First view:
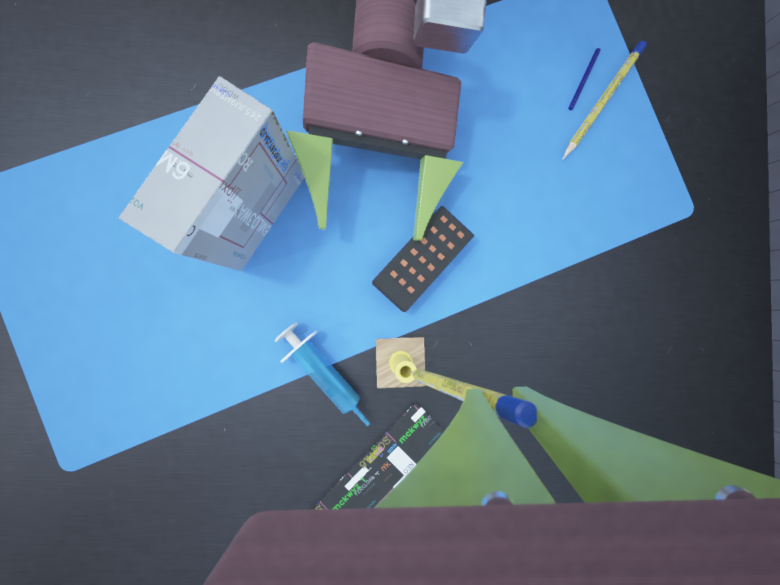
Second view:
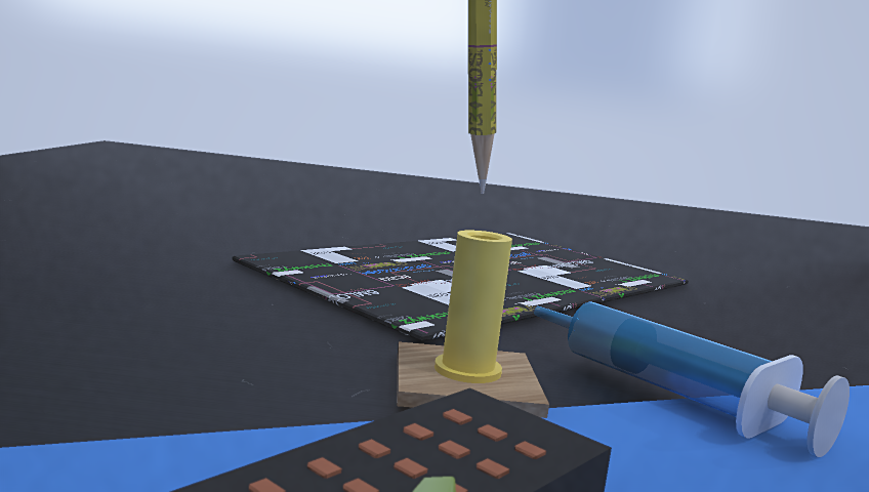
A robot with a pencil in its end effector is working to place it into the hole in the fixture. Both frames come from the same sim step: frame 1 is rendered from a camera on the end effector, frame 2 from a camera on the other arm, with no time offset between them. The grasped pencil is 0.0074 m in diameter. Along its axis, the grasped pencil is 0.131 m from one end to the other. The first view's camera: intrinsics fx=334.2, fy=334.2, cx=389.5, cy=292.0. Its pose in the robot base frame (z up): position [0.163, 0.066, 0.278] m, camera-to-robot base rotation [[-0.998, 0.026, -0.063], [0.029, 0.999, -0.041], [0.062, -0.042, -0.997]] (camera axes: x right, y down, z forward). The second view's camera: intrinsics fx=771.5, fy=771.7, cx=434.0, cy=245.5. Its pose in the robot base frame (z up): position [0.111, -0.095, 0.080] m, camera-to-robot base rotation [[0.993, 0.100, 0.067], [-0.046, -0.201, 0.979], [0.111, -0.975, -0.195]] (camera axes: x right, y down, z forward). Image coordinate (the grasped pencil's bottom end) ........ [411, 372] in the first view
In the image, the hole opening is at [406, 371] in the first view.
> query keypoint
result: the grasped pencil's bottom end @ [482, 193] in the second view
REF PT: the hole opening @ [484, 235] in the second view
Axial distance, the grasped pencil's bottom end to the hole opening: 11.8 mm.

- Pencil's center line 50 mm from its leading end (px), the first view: [435, 381]
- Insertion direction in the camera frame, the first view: [-0.06, 0.04, 1.00]
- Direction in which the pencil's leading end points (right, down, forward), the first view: [-0.19, 0.14, 0.97]
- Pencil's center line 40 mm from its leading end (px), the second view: [482, 39]
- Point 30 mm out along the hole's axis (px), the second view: [498, 126]
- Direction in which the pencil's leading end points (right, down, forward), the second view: [0.02, 0.96, 0.29]
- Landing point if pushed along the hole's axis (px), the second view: [477, 236]
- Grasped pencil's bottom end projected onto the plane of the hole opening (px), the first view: [409, 369]
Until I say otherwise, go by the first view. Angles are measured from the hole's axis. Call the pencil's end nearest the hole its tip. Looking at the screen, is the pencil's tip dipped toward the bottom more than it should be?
Yes
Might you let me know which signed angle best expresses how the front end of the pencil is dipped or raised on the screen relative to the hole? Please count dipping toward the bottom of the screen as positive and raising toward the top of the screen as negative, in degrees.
+6°
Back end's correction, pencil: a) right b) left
b
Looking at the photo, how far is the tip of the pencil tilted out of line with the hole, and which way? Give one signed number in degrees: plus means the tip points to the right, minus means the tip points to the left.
-8°
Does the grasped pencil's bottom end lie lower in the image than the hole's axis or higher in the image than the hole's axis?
Higher
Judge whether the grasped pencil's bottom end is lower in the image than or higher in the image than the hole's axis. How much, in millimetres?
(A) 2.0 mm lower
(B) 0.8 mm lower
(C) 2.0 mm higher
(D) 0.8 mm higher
C
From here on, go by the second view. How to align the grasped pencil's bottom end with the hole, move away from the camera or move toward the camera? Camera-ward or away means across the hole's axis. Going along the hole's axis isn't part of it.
Away
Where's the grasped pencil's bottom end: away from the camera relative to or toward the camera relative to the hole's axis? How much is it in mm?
Toward, 2.2 mm
